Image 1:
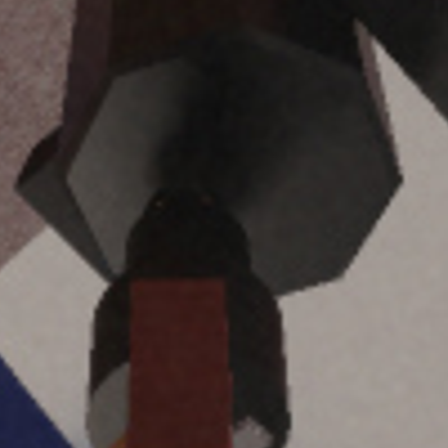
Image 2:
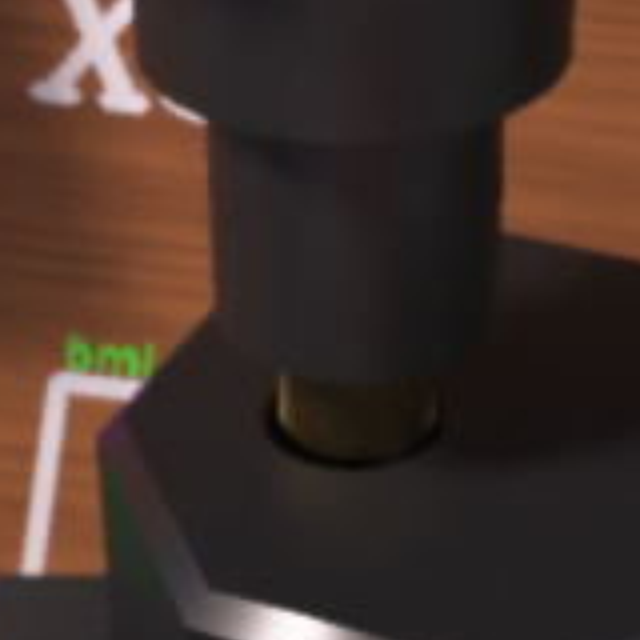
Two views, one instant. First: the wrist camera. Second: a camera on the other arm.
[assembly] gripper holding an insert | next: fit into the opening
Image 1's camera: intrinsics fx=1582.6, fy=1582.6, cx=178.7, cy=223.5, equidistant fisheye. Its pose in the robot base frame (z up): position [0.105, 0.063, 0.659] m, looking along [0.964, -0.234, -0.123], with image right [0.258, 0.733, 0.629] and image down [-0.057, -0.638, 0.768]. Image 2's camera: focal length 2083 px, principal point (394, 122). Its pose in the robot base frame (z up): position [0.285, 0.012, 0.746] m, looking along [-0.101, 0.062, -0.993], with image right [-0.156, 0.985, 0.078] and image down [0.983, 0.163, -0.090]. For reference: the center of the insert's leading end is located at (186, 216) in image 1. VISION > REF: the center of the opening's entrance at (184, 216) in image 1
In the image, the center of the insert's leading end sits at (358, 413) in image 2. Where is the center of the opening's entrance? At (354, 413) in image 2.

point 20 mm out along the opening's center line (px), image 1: (185, 318)
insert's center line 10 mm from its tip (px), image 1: (187, 266)
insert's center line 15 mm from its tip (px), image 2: (355, 164)
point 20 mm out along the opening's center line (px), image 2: (350, 74)
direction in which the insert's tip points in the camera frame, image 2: [0.00, 0.89, 0.46]
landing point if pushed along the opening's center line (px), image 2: (358, 416)
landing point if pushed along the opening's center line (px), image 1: (186, 216)

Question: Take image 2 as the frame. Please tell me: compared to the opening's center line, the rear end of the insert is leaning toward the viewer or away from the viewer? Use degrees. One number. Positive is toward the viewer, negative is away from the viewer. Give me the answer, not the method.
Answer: 0
